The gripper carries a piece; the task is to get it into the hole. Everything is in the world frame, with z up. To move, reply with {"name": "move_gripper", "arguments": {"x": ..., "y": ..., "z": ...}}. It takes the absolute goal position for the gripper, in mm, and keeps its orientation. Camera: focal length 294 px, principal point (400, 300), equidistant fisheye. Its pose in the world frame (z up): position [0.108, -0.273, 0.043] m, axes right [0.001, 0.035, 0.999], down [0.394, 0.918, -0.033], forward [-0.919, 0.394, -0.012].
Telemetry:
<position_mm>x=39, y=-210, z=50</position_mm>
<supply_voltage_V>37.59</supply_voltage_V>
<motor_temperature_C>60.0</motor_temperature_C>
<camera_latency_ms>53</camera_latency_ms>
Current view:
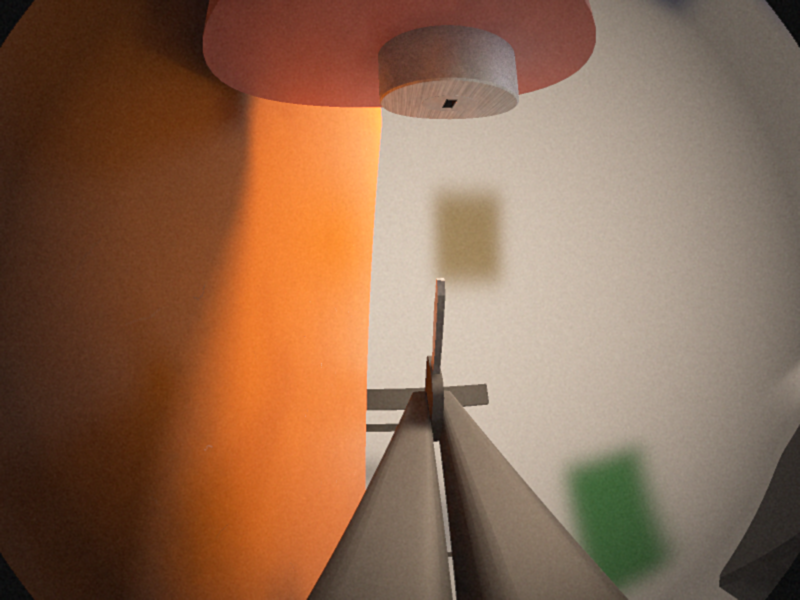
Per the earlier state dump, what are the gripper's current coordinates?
x=39, y=-210, z=50
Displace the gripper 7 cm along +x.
{"name": "move_gripper", "arguments": {"x": 109, "y": -210, "z": 50}}
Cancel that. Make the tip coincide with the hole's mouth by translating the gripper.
{"name": "move_gripper", "arguments": {"x": 37, "y": -251, "z": 53}}
